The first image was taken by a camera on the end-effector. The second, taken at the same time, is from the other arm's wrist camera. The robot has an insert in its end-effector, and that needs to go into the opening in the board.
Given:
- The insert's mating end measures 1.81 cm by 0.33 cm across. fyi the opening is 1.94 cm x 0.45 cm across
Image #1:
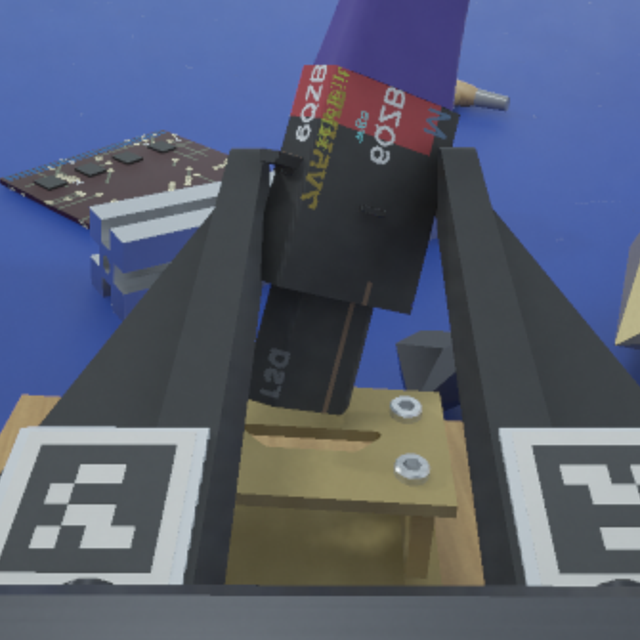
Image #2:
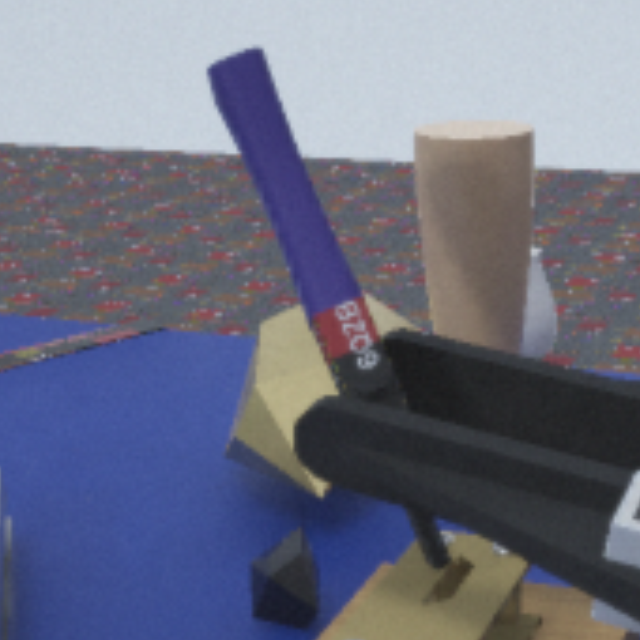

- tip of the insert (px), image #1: (301, 407)
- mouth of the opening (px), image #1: (311, 438)
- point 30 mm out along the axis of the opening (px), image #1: (326, 243)
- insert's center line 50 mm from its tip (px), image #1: (390, 63)
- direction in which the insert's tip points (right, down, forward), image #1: [-0.25, 0.96, -0.12]
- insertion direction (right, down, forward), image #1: [-0.07, 0.94, 0.34]
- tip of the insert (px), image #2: (440, 564)
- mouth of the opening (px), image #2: (451, 580)
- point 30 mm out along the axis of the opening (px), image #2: (445, 420)
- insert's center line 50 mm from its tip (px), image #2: (327, 291)
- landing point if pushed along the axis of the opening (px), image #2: (441, 583)
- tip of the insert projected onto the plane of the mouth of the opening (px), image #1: (300, 431)

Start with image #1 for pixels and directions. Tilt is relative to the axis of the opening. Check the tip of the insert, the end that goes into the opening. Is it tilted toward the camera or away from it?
Toward the camera

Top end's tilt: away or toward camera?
away

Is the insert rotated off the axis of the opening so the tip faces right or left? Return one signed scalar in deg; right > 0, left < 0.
-11

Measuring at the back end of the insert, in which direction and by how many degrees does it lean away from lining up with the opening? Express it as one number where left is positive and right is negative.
-11°

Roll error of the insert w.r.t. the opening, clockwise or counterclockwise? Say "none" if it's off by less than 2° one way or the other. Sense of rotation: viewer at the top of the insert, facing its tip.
counterclockwise

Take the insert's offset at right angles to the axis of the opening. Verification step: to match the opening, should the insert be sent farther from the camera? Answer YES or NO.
NO

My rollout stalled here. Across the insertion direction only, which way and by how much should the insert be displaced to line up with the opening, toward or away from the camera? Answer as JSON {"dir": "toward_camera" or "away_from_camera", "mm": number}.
{"dir": "toward_camera", "mm": 1.3}

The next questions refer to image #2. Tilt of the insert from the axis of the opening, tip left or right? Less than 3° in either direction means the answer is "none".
right

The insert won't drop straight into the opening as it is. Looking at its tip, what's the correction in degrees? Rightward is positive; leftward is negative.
-20°
